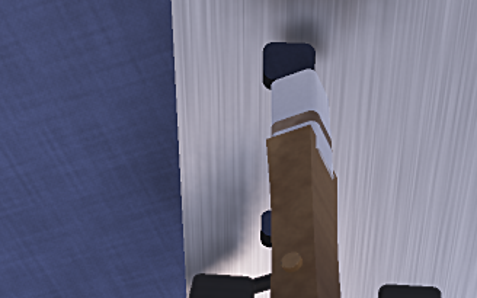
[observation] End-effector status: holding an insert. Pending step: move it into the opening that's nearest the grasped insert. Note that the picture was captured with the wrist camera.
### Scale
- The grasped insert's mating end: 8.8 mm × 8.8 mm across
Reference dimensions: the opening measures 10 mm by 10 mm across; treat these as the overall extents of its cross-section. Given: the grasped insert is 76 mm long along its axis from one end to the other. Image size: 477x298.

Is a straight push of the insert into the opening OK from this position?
Not yet. Swing the insert's back end 2.6 degrees left and 8.1 degrees to the near side, pivoting on its tip. Turn it 24.0 degrees clockwise, as seen from its back end. Move the insert 2.3 mm left. Then guide it straight in.
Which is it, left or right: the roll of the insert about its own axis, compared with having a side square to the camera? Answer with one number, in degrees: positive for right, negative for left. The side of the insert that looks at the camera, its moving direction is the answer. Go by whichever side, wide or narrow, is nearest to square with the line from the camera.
-20.2
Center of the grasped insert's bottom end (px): [300, 92]
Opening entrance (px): [288, 67]
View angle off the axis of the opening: 27.6 degrees
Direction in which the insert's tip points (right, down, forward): [-0.02, -0.78, 0.62]
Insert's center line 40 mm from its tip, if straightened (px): [295, 219]
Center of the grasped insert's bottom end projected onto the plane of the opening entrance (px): [300, 66]
